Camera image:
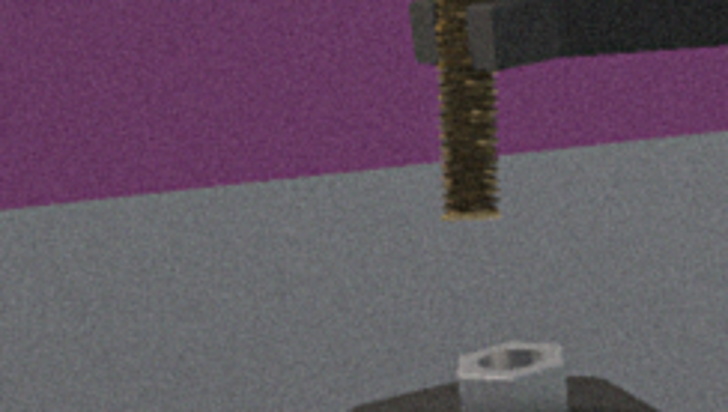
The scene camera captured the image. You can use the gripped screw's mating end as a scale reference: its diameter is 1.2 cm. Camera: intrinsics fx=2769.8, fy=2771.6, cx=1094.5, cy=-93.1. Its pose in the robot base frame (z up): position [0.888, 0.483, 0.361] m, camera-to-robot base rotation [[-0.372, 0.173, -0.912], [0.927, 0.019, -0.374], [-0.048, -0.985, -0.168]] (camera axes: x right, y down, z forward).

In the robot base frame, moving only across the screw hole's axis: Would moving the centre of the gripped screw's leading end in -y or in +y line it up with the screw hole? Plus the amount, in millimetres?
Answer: 4.7 mm +y

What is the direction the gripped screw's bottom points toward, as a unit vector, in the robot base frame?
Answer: [0.30, 0.14, -0.94]

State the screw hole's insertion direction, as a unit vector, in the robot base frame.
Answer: [0.00, 0.00, -1.00]

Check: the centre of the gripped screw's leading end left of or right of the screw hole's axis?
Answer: Left

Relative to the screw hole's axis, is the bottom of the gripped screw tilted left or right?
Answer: Left

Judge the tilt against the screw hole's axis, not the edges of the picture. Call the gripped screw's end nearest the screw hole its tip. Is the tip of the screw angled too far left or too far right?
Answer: Too far left

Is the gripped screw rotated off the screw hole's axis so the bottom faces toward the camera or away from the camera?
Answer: Toward

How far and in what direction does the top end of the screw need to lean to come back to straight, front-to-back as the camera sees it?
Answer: 19° toward the camera

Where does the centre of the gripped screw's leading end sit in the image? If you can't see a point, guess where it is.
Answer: (471, 219)

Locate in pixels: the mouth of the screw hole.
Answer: (511, 359)

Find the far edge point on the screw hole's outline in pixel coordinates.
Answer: (510, 349)

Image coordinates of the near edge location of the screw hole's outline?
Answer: (512, 369)

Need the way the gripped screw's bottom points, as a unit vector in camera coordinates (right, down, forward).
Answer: [0.06, 0.98, -0.16]

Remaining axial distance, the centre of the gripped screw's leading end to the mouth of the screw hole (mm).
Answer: 28.3 mm

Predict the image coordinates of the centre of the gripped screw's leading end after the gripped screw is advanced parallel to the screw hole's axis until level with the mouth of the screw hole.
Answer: (483, 361)

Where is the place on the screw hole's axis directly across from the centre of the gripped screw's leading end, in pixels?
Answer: (498, 217)

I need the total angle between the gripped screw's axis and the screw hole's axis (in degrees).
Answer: 19
